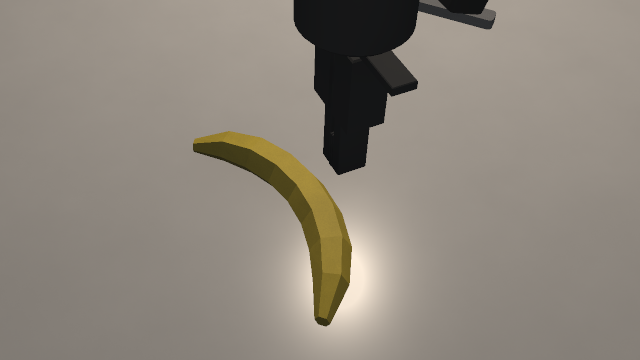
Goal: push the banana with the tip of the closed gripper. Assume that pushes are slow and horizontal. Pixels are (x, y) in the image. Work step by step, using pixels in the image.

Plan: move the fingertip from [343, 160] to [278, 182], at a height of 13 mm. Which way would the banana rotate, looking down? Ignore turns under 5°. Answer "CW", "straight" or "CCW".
Center of mass: [292, 199]
Looking along the push, its line passes 15 mm right of the center of mass.
Pushing on the right turns it counterclockwise.
Answer: CCW
